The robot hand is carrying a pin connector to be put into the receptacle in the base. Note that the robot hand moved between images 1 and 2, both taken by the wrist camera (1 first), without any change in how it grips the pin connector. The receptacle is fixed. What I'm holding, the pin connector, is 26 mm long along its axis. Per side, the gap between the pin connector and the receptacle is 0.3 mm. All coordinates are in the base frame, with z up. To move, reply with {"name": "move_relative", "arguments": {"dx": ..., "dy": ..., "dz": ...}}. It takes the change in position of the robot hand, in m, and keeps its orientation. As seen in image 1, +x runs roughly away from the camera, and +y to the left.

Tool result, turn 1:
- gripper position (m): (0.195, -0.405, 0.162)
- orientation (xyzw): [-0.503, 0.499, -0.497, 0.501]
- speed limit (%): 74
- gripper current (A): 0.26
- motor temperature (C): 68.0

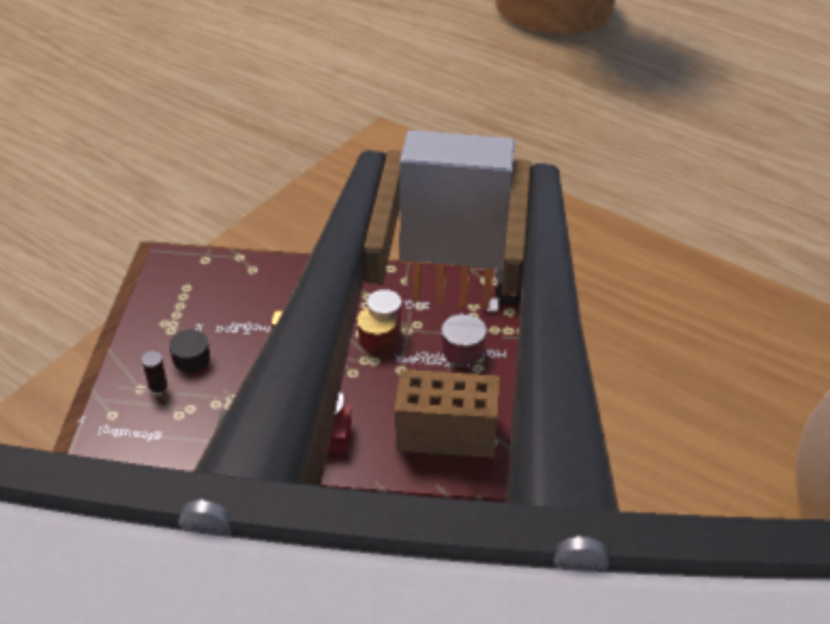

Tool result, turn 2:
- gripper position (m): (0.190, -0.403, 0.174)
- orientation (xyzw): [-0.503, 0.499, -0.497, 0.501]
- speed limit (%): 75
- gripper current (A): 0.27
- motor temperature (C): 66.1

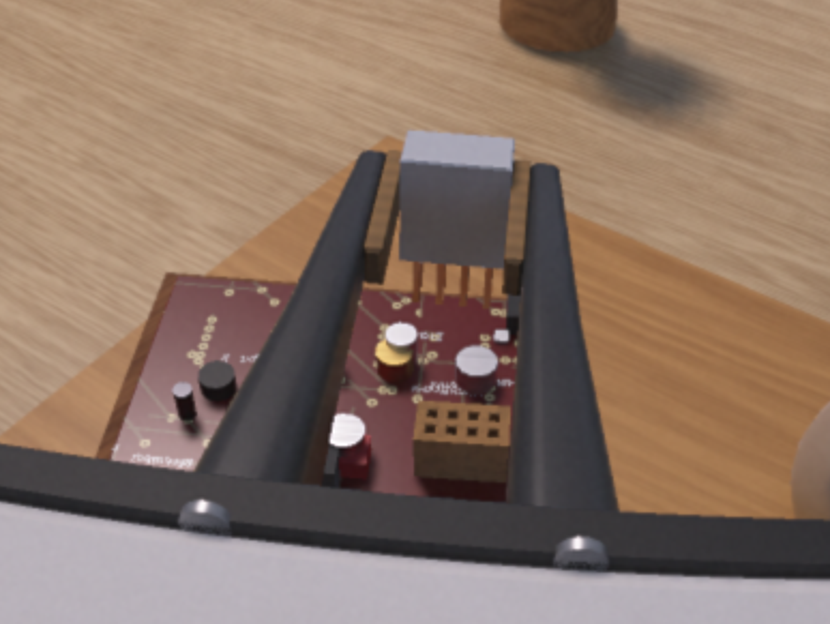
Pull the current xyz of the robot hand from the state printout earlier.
(0.190, -0.403, 0.174)
